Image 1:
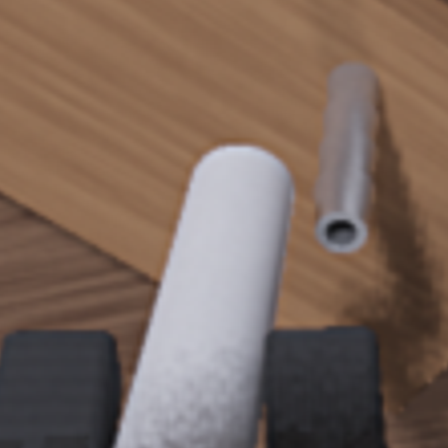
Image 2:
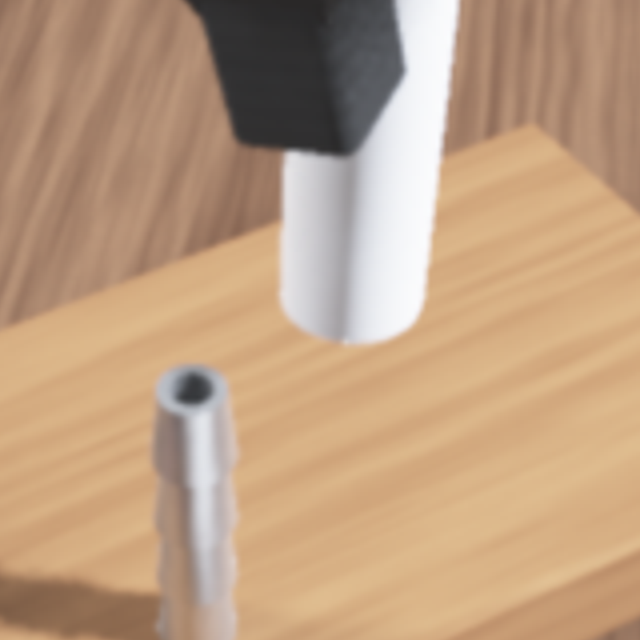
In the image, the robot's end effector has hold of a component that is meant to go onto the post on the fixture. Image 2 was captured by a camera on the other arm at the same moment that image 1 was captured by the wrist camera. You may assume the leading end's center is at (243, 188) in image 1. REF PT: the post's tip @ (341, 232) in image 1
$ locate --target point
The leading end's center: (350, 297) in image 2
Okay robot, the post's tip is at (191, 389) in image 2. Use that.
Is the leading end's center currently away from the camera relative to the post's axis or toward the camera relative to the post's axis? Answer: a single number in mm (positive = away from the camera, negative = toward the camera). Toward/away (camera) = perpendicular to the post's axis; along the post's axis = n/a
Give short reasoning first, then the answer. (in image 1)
Image 1: leading end at (243, 188), post at (341, 232)
Image 2: leading end at (350, 297), post at (191, 389)
Let g be the gap along the axis, d the offset away from image 1's camera, and s the offset to the right in image 1
s ≈ -9.6 mm
In image 1 it looks -3.2 mm out along the axis: 0.61 g + 0.79 d + 0.06 s = -3.2
In image 2 it looks 10.9 mm across the axis (right is positive): -0.82 d - 0.58 s = 10.9
Solving: g = 4.1 mm, d = -6.5 mm
So: -6.5
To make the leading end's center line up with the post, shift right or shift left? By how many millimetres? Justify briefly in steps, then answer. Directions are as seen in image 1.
Leading end at (243, 188), post at (341, 232)
Gap along the axis ≈ 4.2 mm
Pushed straight on, it lands at (249, 161)
Its miss has a component of 101.2 px left
Scale that way ≈ 10.49 px/mm
Offset = 101.2 / 10.49 = 9.6 mm
So: right, 9.6 mm
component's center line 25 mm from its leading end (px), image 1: (199, 389)
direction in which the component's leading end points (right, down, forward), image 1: [0.10, -0.51, 0.85]
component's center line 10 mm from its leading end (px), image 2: (359, 181)
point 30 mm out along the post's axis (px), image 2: (182, 11)
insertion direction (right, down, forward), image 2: [0.07, 0.65, 0.75]
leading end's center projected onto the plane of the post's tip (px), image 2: (347, 342)
